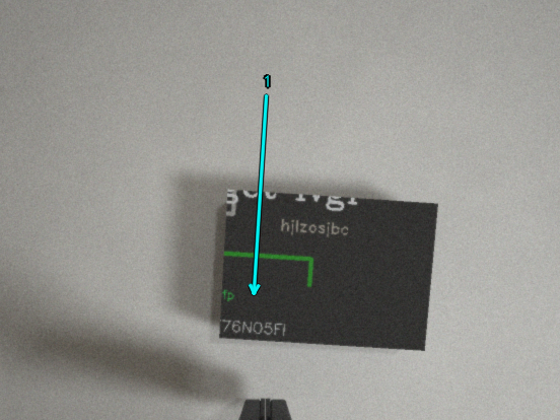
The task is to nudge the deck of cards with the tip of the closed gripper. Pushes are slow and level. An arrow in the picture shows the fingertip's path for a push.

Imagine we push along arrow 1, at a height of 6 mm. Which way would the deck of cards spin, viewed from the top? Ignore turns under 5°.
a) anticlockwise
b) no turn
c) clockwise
a

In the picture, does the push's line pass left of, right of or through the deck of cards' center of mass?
Left of it

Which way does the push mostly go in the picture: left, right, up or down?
down
